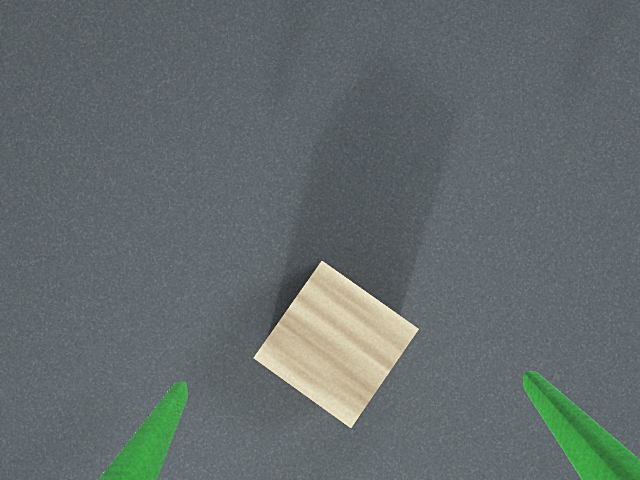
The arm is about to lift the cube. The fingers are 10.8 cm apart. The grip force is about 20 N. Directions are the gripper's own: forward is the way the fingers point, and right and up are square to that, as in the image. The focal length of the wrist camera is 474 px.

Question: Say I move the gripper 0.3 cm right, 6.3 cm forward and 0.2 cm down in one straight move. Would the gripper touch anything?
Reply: Yes

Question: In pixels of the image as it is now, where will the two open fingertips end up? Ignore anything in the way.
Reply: [230, 311] and [470, 304]

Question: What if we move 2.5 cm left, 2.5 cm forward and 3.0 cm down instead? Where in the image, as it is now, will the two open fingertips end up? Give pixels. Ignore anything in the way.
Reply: [148, 421] and [425, 413]

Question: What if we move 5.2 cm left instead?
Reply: [24, 394] and [360, 384]
